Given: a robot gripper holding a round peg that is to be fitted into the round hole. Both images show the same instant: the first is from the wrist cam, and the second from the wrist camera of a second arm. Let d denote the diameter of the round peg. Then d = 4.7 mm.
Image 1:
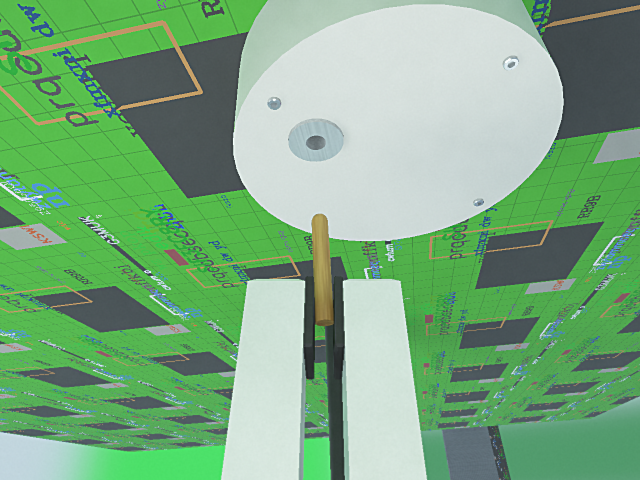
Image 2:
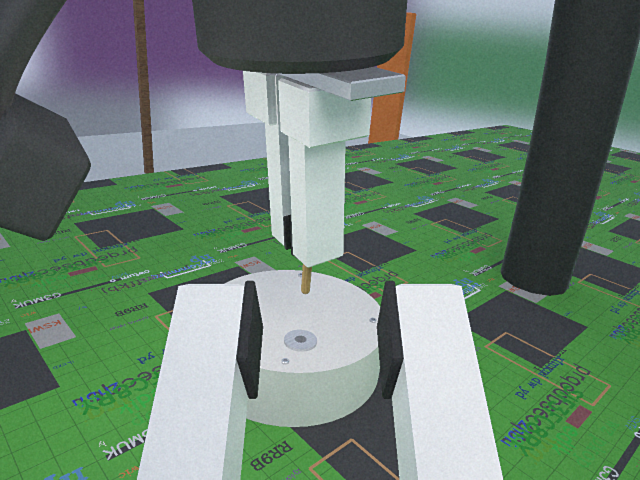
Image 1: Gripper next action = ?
It's lined up and straight, so guide it straight in.
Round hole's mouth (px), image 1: (316, 142)
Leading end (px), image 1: (319, 214)
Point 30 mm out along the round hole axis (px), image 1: (319, 219)
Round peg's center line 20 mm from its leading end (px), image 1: (322, 276)
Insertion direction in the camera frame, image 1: [-0.04, -0.85, 0.52]
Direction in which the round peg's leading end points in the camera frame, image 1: [-0.05, -0.86, 0.51]
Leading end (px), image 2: (305, 293)
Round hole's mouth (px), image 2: (300, 339)
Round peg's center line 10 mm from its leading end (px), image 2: (306, 276)
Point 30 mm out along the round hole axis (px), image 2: (304, 290)
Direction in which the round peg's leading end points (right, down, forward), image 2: [-0.08, 0.91, 0.40]
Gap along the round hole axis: 28 mm
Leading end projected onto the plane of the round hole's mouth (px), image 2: (301, 338)
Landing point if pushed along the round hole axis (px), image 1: (316, 144)

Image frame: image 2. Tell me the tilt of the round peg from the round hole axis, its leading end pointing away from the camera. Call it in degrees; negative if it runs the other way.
0
